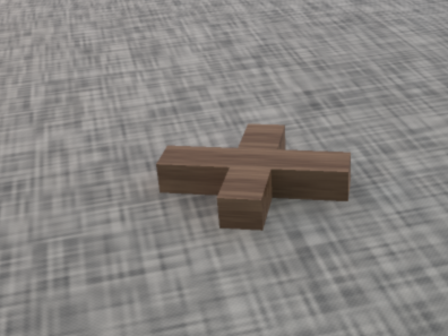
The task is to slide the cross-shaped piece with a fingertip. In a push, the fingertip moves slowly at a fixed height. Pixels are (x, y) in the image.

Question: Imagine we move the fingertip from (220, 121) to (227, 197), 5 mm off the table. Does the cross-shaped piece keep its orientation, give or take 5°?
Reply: No
